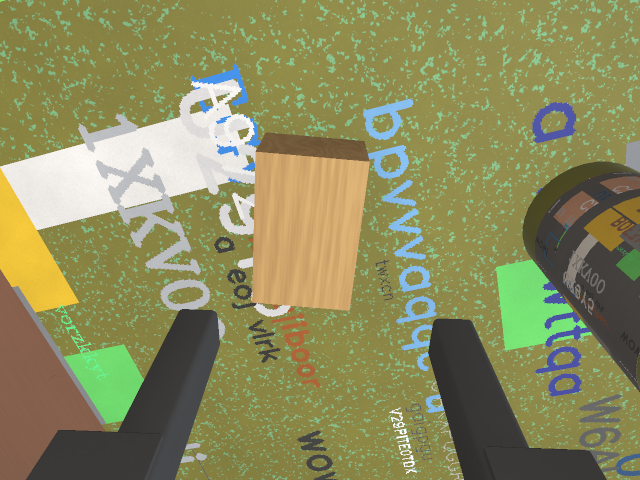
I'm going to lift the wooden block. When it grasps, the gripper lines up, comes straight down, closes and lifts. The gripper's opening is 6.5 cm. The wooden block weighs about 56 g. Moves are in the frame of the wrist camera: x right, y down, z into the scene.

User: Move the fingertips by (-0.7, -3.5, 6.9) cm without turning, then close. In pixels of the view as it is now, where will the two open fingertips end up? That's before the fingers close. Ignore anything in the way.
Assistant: (237, 223) and (379, 228)

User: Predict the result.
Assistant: It's held firmly, and lifts cleanly.

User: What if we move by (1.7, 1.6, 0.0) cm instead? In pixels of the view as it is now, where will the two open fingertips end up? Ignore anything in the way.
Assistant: (274, 383) and (485, 391)
